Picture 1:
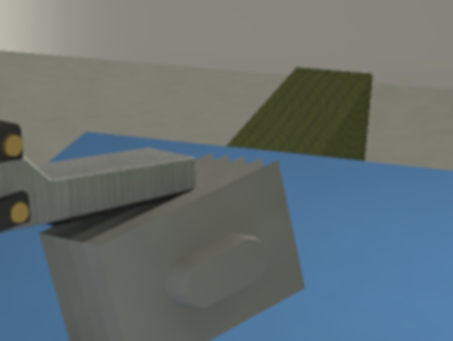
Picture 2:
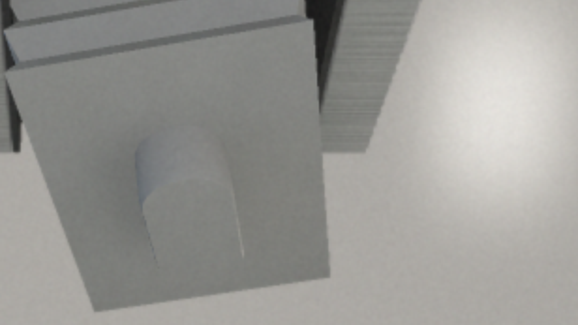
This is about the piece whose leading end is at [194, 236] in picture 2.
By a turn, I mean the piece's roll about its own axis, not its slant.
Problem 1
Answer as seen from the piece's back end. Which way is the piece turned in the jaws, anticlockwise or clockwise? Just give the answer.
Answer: Clockwise
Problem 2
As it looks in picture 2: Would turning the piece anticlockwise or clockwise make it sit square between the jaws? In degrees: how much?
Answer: 10.6° clockwise
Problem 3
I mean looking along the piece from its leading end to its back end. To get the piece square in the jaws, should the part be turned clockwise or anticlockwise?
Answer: Clockwise
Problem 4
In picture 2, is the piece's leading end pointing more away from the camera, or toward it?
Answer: Toward
